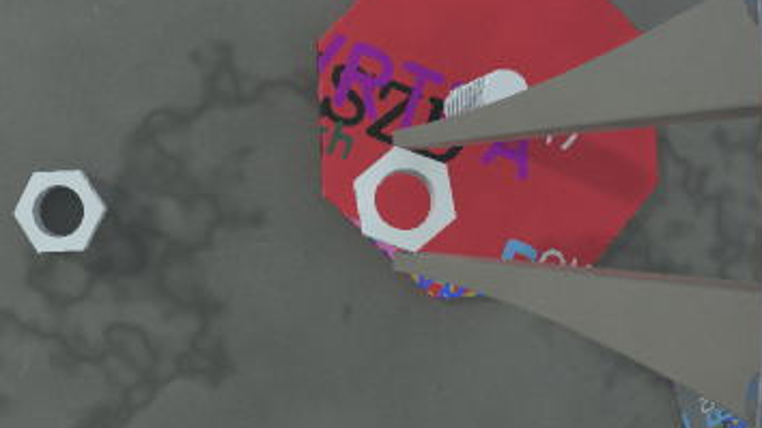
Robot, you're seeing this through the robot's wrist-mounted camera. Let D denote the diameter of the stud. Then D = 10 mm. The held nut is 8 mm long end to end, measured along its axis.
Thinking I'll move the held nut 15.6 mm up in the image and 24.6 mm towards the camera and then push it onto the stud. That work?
No. That move goes the wrong way. Swing the held nut's tail end 6 deg down in the image and 9 deg away from the camera, pivoting on its leading end. Shift the held nut 15.6 mm up in the image and 24.6 mm away from the camera. Then push it straight on.
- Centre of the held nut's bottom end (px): (401, 202)
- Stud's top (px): (507, 94)
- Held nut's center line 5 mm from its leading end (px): (403, 200)
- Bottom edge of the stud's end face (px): (512, 119)
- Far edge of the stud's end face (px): (529, 90)
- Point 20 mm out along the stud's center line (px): (547, 81)
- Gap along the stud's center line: 1.8 mm
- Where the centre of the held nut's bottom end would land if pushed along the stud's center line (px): (399, 202)
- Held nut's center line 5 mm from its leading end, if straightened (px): (408, 202)
